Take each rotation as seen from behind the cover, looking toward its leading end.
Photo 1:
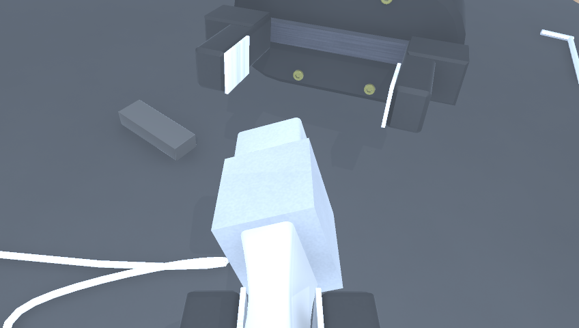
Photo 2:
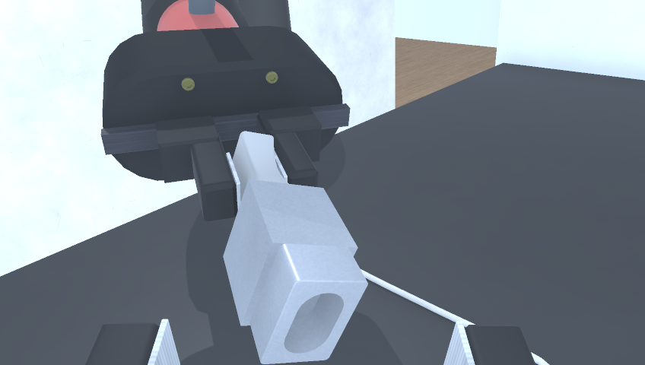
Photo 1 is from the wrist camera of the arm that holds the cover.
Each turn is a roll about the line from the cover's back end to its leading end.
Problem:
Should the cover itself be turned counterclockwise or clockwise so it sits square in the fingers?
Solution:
clockwise

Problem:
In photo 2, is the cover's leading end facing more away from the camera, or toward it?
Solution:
toward
